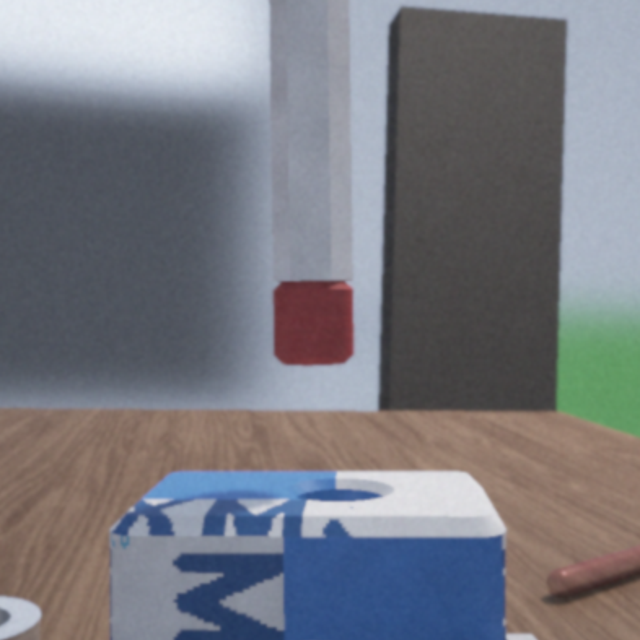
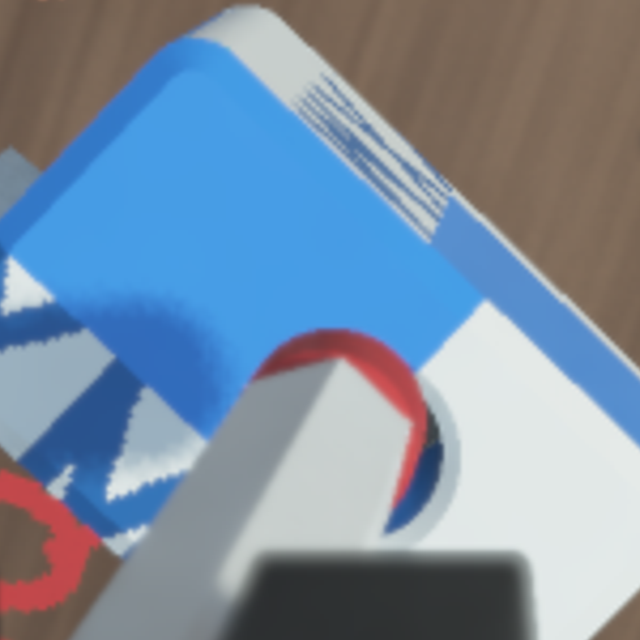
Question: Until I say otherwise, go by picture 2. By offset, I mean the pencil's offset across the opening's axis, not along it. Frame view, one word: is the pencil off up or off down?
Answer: up
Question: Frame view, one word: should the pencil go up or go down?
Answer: down
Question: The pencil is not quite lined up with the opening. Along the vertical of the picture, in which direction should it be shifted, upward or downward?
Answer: Downward
